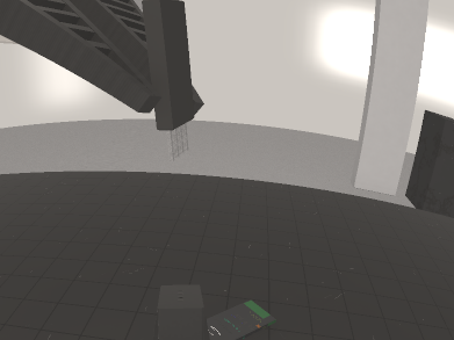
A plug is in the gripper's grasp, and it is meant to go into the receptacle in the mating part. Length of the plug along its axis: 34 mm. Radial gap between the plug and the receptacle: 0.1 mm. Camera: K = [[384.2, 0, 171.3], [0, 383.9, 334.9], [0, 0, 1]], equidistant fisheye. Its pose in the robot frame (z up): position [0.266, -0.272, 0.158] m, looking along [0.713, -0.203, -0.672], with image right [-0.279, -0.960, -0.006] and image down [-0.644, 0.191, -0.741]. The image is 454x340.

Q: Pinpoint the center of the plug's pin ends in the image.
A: (179, 155)

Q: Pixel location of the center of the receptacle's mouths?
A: (180, 295)

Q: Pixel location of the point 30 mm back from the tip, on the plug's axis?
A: (165, 17)

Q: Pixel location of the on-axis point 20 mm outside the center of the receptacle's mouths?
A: (178, 206)

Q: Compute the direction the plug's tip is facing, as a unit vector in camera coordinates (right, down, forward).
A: [0.09, 0.72, 0.69]

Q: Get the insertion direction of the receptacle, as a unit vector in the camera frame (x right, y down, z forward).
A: [0.03, 0.92, 0.40]

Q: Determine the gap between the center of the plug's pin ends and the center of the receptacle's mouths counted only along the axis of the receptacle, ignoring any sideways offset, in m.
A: 0.0311 m

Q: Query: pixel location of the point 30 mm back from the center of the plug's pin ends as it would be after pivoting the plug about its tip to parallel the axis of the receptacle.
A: (175, 27)

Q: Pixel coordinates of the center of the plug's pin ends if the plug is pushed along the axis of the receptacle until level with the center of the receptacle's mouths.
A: (182, 293)

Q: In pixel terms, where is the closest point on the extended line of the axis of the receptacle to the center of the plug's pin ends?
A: (177, 154)

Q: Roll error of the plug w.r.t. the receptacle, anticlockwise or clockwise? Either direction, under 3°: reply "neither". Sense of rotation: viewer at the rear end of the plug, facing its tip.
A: clockwise

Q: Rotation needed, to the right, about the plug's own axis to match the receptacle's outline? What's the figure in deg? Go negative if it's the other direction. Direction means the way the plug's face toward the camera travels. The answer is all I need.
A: 25

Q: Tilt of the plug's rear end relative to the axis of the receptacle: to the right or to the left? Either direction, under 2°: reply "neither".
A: left

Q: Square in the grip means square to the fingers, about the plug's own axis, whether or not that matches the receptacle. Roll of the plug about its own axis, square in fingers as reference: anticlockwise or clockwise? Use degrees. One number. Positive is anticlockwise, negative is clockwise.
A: 9

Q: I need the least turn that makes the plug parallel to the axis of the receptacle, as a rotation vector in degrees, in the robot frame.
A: [9, 18, -2]

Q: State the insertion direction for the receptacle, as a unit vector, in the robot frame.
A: [-0.31, 0.07, -0.95]

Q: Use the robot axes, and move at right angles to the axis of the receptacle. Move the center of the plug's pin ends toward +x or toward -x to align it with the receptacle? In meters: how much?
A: -x, 0.0016 m

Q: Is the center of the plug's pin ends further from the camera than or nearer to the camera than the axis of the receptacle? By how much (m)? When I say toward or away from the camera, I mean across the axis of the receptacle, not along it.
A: further, 0.0019 m

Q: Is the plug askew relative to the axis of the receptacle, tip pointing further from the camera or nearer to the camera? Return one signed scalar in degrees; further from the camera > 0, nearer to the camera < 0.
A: 20

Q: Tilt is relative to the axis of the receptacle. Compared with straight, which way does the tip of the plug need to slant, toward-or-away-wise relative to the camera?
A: Toward the camera

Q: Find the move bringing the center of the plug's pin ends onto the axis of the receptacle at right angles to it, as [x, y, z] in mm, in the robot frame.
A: [-1.6, 1.0, 0.6]

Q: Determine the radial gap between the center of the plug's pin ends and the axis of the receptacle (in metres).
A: 0.0020 m
